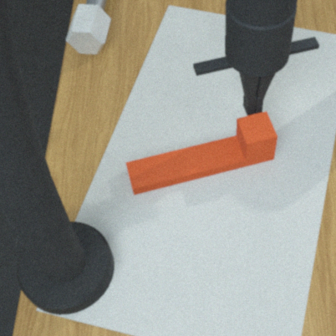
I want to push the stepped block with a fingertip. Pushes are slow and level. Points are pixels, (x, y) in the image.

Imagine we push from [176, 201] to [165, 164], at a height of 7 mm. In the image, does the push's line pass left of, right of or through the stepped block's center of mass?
Left of it

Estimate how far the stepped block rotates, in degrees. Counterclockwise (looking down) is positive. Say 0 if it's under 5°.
-20
